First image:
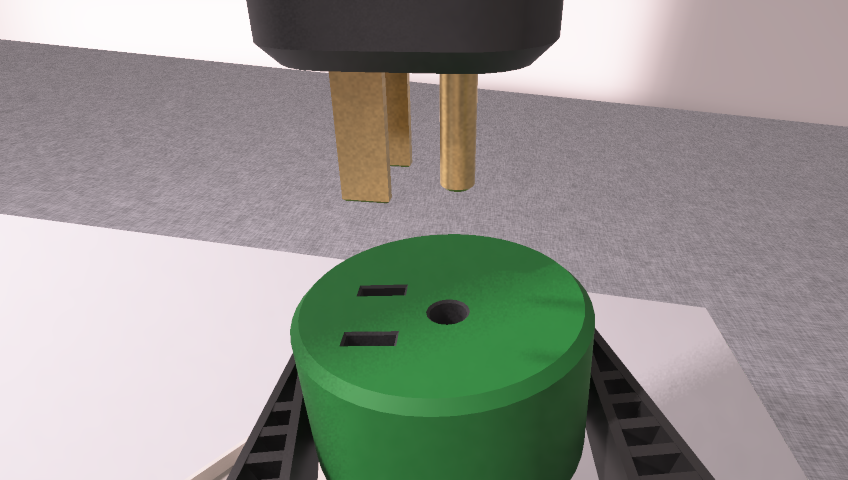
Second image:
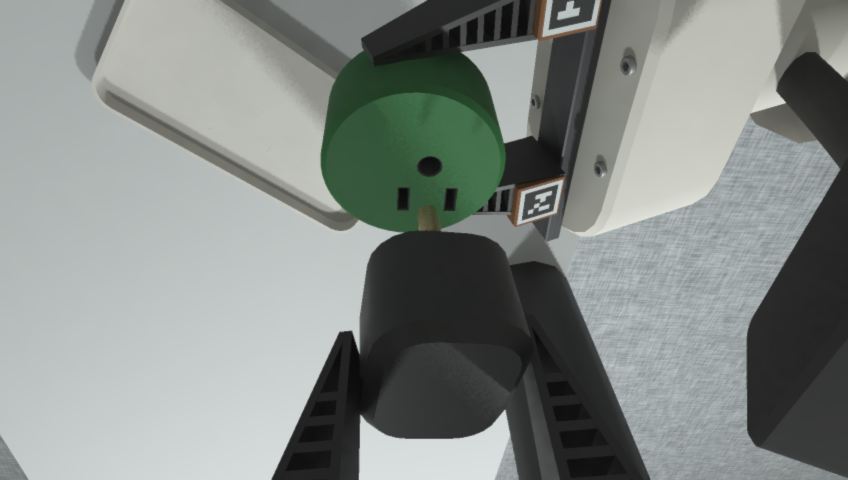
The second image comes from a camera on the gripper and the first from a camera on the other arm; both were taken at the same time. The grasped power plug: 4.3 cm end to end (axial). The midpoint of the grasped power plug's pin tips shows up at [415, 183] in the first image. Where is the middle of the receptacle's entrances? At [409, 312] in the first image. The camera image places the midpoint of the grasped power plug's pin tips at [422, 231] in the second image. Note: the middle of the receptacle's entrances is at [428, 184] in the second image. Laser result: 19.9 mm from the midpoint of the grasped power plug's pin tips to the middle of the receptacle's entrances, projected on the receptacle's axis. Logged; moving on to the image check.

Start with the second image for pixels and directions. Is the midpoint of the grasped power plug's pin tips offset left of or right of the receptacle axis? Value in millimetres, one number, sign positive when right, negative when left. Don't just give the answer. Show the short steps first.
Tip at [422, 231], receptacle at [428, 184]
Gap along the axis ≈ 19.9 mm
Pushed straight in, it lands at [419, 177]
Its miss has a component of 8.5 px left
Scale that way ≈ 3.84 px/mm
Offset = 8.5 / 3.84 = 2.2 mm
So: -2.2
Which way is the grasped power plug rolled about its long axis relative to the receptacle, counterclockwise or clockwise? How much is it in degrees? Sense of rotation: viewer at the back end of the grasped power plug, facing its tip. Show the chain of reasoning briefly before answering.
Across its tip, its midline runs from [392, 229] to [452, 233]
Matched to the receptacle, that would run from [392, 231] to [453, 230]
So it's rolled about 7° clockwise
So: clockwise, 7°
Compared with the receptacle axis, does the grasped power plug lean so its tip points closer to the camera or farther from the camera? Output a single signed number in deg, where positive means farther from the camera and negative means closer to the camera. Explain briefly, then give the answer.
If it were straight, the grasped power plug would be seen about 44° from end-on
It's seen about 42° from end-on
Its back end leans 44 - 42 = 2° closer to the camera, so its tip points farther from the camera
So: 2
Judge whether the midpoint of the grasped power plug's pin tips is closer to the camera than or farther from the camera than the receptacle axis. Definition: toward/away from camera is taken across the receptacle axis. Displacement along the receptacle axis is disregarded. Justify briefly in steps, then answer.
The second image: tip at [422, 231], receptacle at [428, 184]
The first image: tip at [415, 183], receptacle at [409, 312]
Let g be the gap along the axis, d the offset away from the second image's camera, and s the offset to the right in the second image
s ≈ -2.2 mm
In the second image it looks 10.6 mm out along the axis: 0.63 g + 0.77 d + 0.01 s = 10.6
In the first image it looks 2.7 mm across the axis (right is positive): -1.0 d - 0.04 s = 2.7
Solving: g = 20.1 mm, d = -2.6 mm
So: closer
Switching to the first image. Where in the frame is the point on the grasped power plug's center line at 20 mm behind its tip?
[410, 31]
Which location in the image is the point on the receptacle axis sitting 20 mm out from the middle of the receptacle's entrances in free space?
[396, 190]
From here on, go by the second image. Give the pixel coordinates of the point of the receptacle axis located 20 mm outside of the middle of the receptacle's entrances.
[432, 238]
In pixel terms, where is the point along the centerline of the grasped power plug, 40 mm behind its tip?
[442, 380]
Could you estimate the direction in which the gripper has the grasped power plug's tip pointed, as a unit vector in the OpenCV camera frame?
[-0.09, -0.67, 0.74]
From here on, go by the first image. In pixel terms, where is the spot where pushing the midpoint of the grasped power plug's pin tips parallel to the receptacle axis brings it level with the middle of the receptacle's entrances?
[425, 302]
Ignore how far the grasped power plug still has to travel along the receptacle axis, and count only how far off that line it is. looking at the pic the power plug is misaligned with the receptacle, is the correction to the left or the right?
to the left
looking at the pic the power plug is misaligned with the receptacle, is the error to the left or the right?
to the right
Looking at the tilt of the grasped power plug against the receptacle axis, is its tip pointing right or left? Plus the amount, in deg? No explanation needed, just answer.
left, 3°
